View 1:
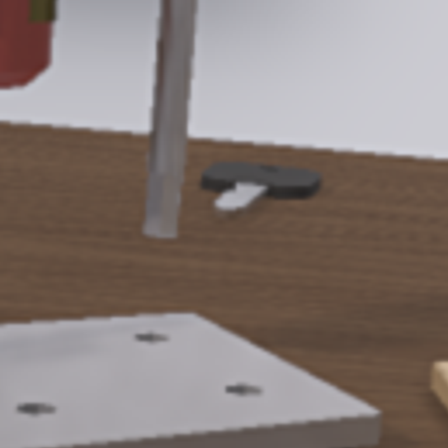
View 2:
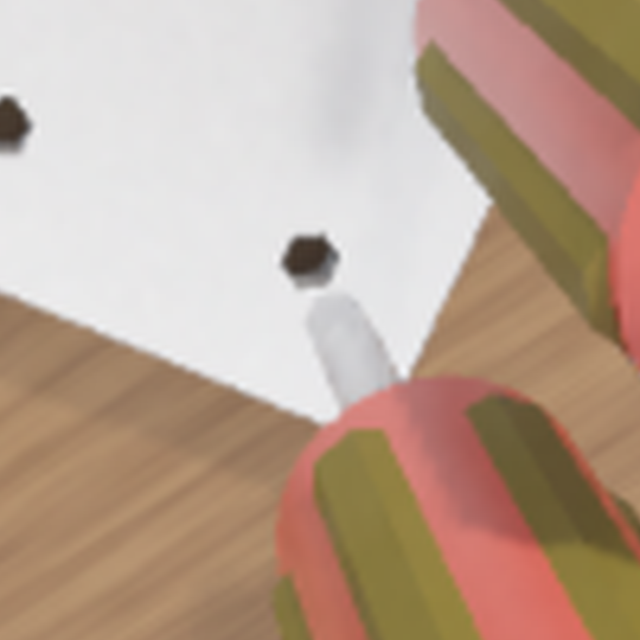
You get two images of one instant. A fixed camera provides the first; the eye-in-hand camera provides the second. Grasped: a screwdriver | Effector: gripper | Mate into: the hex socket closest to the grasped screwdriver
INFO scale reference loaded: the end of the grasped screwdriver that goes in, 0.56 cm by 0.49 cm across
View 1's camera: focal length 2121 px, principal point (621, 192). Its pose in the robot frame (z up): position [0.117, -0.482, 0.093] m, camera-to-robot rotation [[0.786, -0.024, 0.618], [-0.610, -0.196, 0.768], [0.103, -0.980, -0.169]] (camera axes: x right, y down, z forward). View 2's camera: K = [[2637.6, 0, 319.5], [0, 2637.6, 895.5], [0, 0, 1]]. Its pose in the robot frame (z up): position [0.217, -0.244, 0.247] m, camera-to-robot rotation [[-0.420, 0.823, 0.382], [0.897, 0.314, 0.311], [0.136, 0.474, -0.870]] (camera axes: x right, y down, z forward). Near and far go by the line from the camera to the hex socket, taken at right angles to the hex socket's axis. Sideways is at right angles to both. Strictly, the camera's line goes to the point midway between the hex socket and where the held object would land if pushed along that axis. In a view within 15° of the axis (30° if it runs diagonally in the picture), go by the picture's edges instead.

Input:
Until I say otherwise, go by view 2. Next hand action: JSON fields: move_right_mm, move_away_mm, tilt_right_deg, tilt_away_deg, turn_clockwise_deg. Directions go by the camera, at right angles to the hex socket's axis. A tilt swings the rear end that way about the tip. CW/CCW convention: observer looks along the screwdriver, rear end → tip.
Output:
{"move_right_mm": 0.3, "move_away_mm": -0.5, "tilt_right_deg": 0, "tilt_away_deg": -1, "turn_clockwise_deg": 0}
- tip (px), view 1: (160, 234)
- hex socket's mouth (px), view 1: (151, 337)
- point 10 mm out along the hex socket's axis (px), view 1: (155, 275)
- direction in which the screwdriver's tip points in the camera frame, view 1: [-0.11, 0.98, 0.15]
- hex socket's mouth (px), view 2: (310, 261)
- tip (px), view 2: (334, 317)
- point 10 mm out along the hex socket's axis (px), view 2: (324, 290)
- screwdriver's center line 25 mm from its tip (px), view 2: (379, 413)
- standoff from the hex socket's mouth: 17 mm
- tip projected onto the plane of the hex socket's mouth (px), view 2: (309, 267)
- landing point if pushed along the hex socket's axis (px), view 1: (153, 337)
